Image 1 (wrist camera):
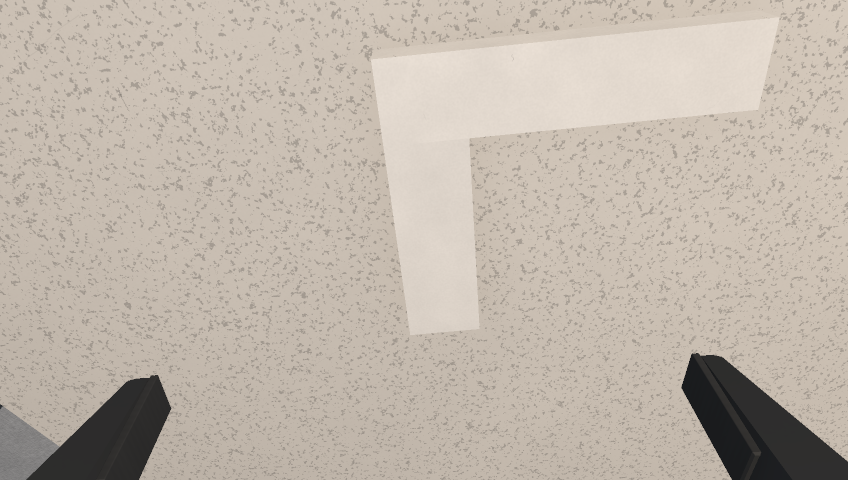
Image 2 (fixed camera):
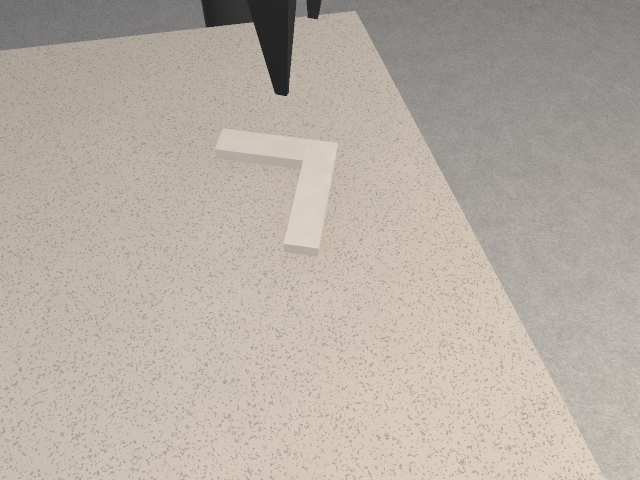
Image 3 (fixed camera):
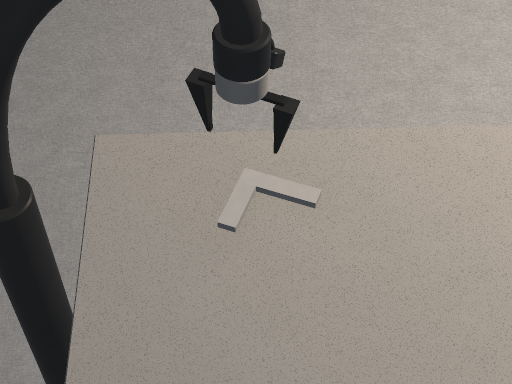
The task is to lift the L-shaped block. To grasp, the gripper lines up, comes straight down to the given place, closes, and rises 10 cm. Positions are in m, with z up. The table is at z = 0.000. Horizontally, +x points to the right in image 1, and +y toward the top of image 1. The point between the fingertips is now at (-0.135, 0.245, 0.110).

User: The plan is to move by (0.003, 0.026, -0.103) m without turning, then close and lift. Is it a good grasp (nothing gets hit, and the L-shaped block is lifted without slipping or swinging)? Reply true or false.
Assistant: false
